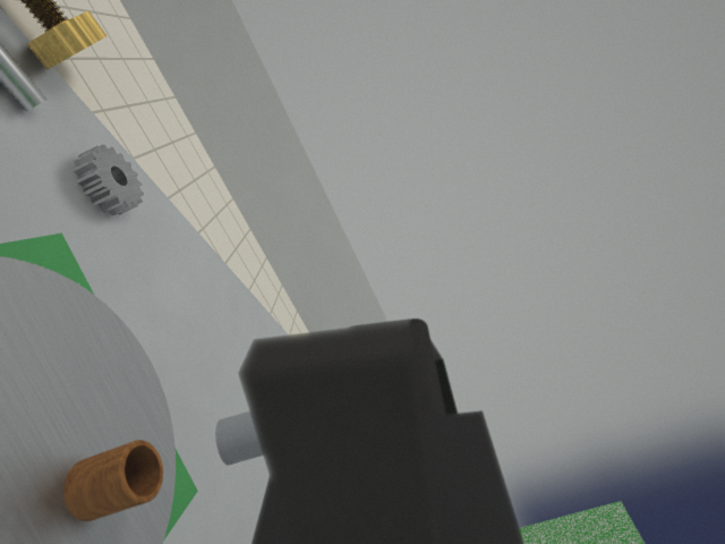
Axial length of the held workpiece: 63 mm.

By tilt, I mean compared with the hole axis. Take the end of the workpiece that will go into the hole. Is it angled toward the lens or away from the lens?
Toward the lens
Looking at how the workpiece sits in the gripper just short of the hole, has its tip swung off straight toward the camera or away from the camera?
Its tip has swung 12° toward the camera.
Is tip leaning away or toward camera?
toward
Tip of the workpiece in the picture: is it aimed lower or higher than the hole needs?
higher
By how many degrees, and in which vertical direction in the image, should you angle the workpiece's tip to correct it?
3° down
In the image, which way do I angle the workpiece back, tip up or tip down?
Tip down
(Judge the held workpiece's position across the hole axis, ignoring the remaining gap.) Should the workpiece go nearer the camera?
No
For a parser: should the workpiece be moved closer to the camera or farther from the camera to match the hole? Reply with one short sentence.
It should be moved farther from the camera.
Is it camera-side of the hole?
Yes.
